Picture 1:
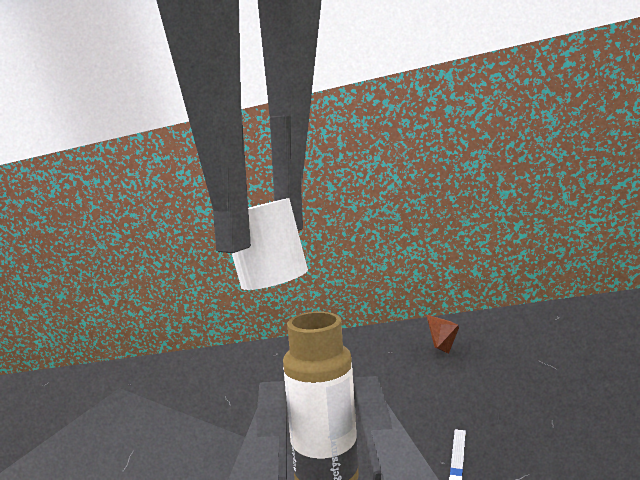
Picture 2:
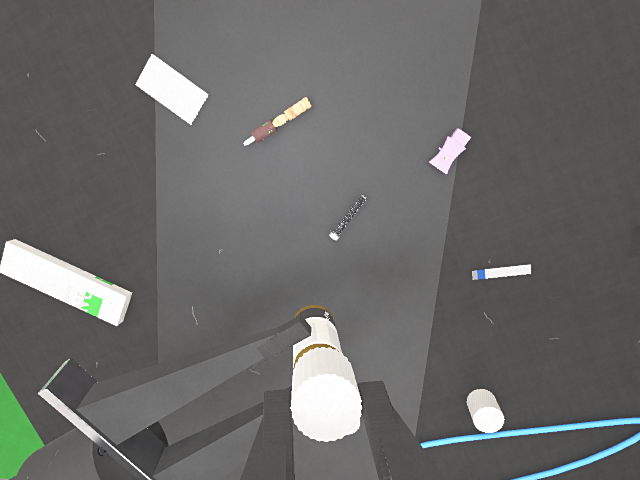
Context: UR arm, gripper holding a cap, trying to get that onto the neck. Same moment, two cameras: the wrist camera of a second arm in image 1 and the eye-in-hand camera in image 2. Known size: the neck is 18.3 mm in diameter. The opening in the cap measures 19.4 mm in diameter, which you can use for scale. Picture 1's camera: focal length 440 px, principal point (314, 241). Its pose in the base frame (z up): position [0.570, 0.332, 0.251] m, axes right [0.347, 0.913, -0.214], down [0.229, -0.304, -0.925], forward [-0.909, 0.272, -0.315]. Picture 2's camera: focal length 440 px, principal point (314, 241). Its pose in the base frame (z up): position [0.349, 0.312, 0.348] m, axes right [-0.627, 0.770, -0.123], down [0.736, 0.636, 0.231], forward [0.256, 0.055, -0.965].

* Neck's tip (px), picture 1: (314, 320)
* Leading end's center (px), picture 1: (274, 278)
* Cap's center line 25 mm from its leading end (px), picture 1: (255, 208)
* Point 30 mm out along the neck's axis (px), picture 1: (307, 233)
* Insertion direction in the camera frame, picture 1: [0.08, 0.98, 0.19]
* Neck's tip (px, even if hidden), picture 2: (321, 386)
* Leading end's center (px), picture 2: (323, 376)
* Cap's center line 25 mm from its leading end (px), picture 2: (326, 407)
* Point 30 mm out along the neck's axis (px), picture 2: (328, 436)
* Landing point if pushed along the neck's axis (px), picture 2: (320, 357)
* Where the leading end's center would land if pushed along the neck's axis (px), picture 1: (278, 316)
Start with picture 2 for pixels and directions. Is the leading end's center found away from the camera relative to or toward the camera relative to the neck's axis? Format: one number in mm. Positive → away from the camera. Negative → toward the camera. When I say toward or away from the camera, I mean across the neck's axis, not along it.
-14.3
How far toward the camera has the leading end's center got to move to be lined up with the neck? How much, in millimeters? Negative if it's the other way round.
-14.3
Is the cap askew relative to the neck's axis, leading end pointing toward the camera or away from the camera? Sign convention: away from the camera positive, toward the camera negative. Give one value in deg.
10.3
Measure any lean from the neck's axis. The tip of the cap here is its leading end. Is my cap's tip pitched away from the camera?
Yes.
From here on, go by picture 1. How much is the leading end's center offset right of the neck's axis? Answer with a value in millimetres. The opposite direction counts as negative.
-12.1
